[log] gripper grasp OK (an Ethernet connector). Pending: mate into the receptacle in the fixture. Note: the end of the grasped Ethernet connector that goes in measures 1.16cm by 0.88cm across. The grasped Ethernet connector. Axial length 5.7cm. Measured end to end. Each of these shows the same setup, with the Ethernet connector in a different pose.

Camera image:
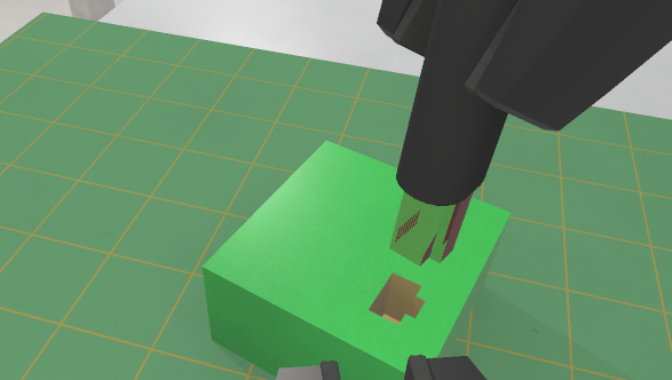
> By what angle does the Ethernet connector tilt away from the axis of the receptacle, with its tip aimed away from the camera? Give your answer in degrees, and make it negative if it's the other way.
-6

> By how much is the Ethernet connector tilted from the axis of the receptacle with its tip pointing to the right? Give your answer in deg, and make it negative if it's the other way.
-2

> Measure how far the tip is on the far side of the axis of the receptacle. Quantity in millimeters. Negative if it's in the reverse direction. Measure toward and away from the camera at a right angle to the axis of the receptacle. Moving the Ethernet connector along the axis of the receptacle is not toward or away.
-0.6
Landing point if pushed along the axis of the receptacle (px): (405, 302)

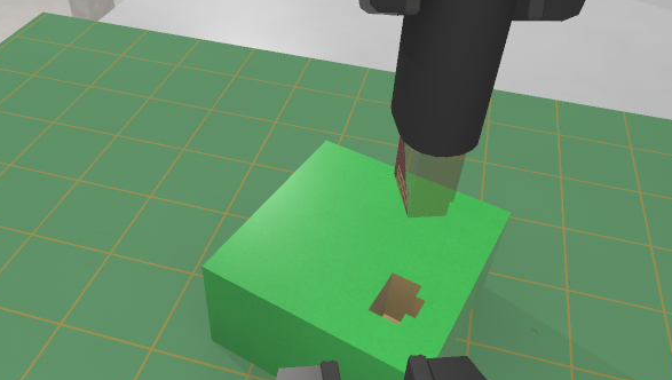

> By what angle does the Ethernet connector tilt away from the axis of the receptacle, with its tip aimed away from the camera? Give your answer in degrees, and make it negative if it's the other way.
0

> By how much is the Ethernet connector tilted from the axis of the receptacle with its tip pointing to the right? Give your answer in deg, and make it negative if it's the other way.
1

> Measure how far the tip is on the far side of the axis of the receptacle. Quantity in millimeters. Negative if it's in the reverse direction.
0.1
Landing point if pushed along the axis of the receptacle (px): (395, 297)

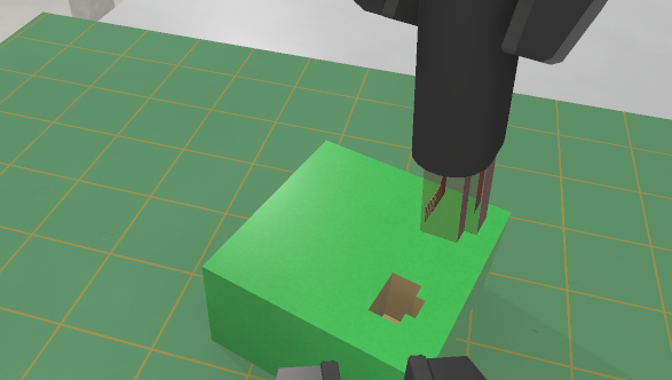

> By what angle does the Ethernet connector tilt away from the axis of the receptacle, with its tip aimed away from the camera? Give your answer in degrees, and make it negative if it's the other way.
-2

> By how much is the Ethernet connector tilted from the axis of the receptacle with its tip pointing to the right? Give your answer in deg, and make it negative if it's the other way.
7

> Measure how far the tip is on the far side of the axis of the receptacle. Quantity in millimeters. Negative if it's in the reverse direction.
-0.8
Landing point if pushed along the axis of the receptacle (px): (424, 308)

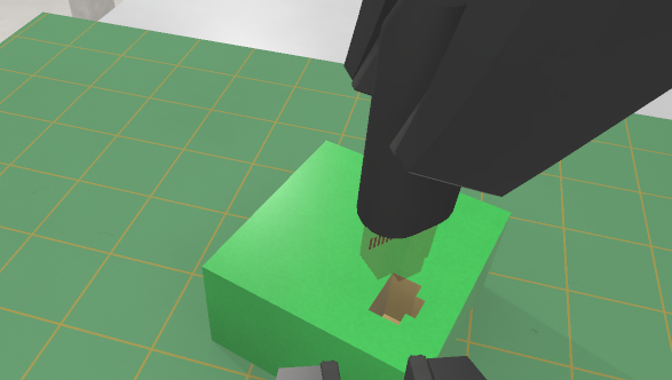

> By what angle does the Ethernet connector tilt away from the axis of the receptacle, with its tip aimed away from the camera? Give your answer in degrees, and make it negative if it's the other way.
6

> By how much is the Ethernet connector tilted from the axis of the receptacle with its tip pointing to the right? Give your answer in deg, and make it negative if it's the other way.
-1
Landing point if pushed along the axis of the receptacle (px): (385, 296)

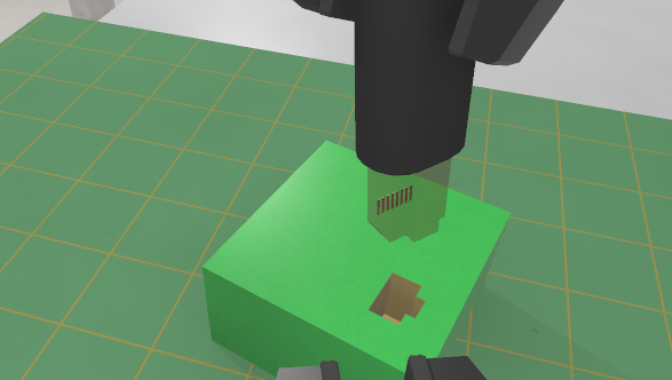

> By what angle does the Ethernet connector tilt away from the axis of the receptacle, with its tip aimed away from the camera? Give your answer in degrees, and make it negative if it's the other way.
-2

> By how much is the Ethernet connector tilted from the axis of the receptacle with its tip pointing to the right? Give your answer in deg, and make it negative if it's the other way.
6

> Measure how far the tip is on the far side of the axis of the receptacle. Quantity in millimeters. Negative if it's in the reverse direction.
-4.5
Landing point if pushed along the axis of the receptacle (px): (385, 313)

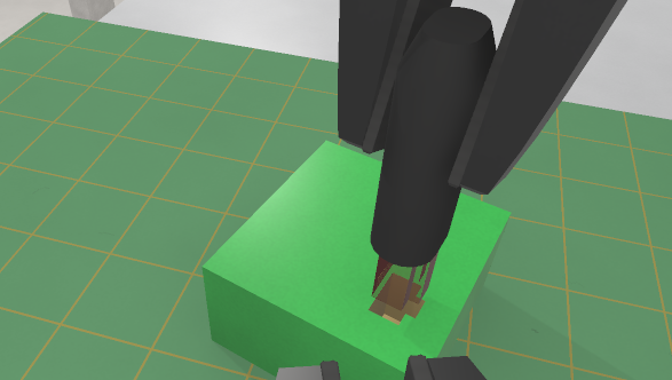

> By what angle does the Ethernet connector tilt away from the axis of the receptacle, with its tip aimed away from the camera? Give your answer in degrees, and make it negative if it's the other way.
0

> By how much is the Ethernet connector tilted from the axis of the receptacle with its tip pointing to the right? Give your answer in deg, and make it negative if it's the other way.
0

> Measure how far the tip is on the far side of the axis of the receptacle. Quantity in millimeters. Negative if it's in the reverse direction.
0.0
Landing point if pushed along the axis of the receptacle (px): (395, 297)

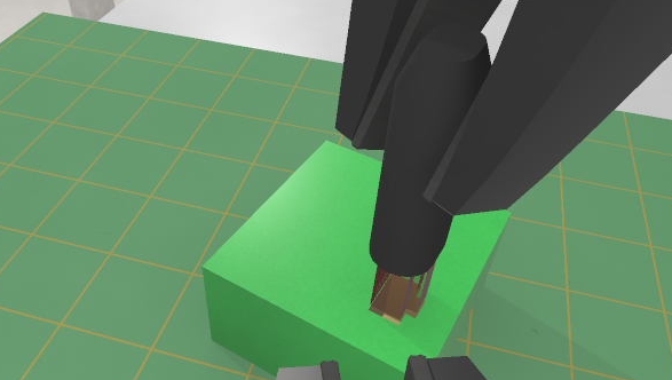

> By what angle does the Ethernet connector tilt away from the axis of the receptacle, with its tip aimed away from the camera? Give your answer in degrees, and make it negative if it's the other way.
0

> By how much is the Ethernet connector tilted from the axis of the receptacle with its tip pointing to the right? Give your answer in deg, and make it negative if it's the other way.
0

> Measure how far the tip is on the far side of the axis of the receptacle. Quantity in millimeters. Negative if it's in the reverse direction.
-0.1
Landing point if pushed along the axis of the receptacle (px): (395, 298)

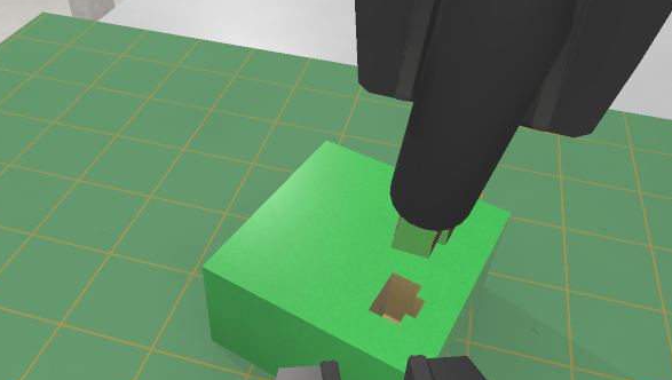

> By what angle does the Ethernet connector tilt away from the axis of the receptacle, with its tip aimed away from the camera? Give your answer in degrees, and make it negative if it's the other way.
18

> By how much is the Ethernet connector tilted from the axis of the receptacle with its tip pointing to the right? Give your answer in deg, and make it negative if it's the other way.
-4

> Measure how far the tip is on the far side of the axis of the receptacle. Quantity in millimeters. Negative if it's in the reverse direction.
-4.2
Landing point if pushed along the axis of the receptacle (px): (395, 314)
